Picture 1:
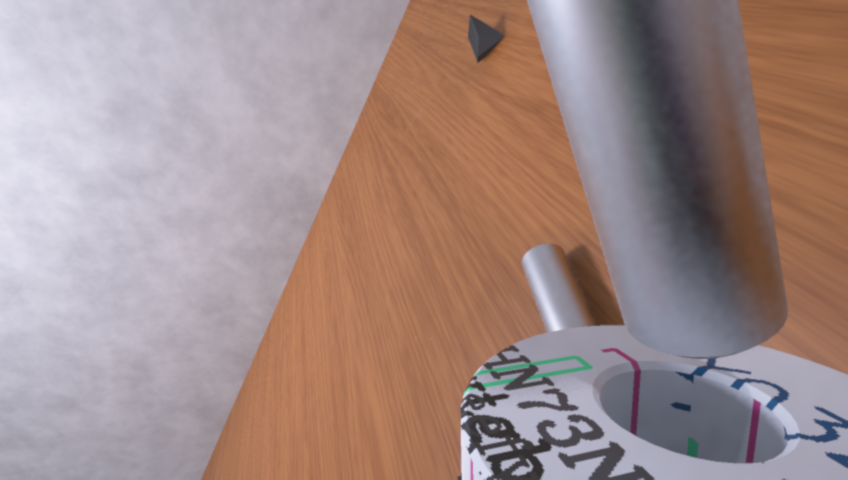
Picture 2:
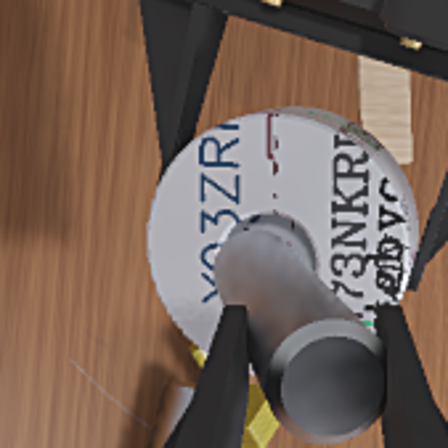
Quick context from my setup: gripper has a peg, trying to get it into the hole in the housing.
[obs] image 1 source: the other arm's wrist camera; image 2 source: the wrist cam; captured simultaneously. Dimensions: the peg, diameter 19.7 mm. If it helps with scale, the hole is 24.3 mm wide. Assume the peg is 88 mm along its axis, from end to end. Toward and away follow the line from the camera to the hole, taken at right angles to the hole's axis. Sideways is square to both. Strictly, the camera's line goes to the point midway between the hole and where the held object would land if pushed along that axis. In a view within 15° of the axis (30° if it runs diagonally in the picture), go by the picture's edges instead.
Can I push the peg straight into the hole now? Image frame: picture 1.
Not yet. Swing the peg's rear end 13° to the right and 18° further from the camera, pivoting on its tip. Then guide it straight in.
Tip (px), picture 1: [701, 321]
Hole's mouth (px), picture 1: [686, 402]
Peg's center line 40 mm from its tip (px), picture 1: [634, 37]
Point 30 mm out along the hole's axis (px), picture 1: [704, 204]
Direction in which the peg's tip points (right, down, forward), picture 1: [0.38, 0.87, 0.31]
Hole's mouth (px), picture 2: [267, 262]
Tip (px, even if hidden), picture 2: [254, 269]
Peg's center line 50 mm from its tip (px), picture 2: [290, 323]
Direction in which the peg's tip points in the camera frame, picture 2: [-0.19, -0.27, 0.94]
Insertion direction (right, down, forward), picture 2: [0.19, -0.30, 0.94]
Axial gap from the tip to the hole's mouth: 13.4 mm
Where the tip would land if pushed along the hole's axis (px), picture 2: [267, 257]
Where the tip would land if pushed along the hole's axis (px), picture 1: [693, 406]

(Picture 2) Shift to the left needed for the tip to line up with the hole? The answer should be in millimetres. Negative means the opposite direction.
0.0
